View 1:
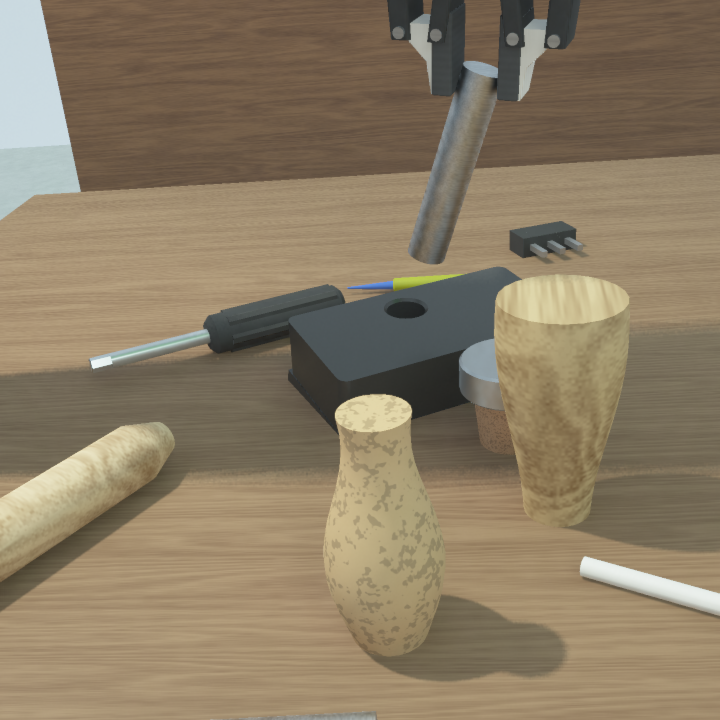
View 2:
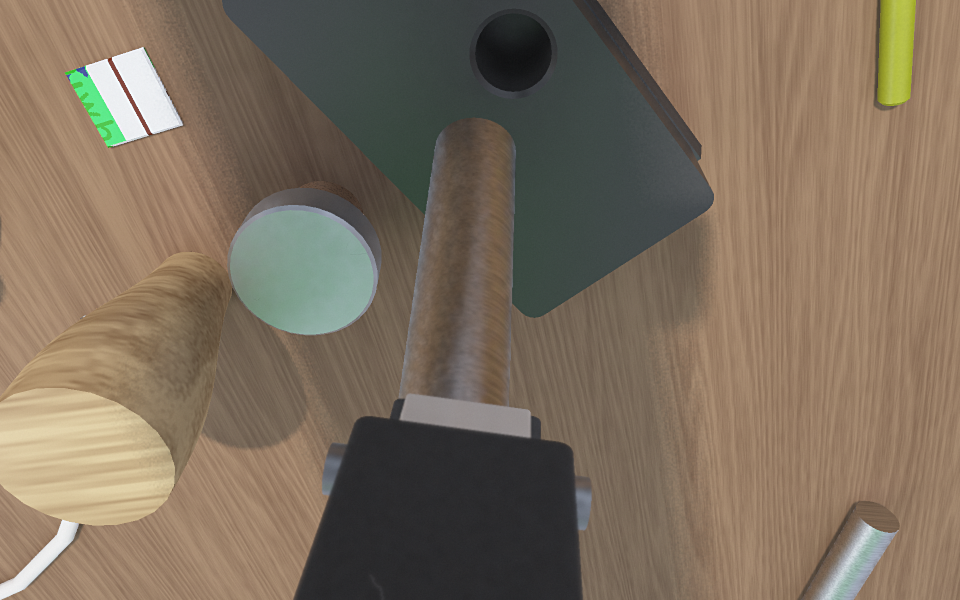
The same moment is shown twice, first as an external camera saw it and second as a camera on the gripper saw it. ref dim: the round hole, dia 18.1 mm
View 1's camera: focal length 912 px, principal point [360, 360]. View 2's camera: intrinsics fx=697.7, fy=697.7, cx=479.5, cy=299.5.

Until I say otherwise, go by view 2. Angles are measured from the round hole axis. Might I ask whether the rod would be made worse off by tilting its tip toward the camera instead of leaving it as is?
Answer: Yes
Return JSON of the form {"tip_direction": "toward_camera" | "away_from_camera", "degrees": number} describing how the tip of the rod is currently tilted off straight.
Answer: {"tip_direction": "toward_camera", "degrees": 15}
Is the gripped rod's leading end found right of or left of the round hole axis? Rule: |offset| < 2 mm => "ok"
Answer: left
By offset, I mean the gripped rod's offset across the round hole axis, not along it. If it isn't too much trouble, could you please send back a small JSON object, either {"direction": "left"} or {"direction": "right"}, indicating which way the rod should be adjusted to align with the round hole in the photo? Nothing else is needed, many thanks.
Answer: {"direction": "right"}
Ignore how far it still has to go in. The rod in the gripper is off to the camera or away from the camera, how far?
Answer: Away from the camera, 11.4 mm.
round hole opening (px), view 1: [406, 308]
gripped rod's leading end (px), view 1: [426, 254]
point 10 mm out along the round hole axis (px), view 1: [405, 288]
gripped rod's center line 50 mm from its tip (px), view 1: [458, 149]
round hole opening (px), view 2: [513, 55]
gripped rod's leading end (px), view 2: [475, 151]
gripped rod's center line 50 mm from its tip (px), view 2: [458, 348]
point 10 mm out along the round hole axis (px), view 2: [512, 68]
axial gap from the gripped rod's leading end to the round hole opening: 31.6 mm
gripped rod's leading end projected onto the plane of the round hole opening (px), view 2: [482, 100]
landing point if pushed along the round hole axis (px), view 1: [425, 317]
